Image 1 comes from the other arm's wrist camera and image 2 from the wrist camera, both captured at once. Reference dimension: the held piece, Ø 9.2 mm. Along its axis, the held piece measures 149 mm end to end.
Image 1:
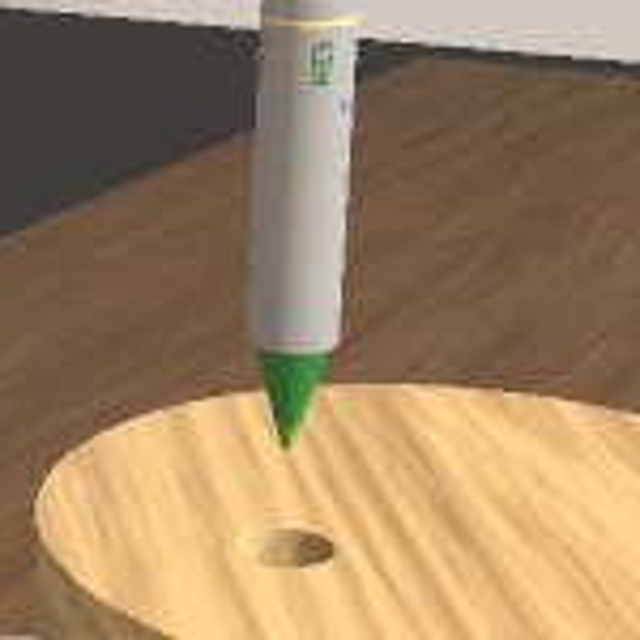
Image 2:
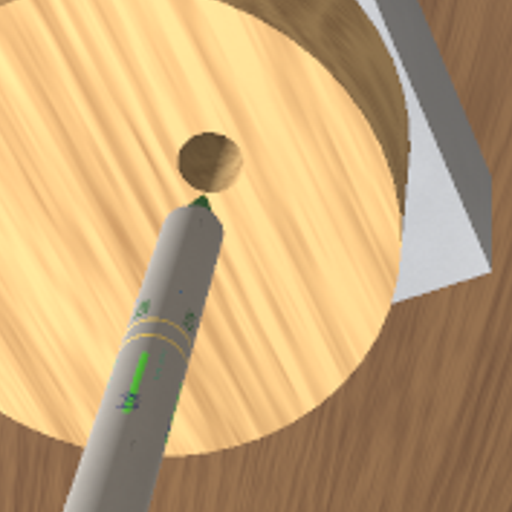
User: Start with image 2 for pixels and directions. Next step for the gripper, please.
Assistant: Shift the held piece 0.6 mm left. Then slide it straight in.
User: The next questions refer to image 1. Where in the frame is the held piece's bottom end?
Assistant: (286, 447)
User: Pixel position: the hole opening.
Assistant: (284, 547)
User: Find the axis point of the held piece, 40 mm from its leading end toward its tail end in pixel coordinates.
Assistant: (306, 60)
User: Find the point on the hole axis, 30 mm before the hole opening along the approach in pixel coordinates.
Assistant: (300, 271)
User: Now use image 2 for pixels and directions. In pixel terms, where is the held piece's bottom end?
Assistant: (203, 197)
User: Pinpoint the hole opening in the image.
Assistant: (210, 163)
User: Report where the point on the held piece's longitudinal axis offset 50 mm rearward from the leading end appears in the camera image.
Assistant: (149, 372)
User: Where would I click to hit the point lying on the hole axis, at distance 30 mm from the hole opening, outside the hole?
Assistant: (181, 253)
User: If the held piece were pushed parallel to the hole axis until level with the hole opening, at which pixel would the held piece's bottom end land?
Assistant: (213, 166)
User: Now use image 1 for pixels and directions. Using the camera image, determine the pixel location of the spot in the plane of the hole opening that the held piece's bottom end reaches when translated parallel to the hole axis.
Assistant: (280, 544)
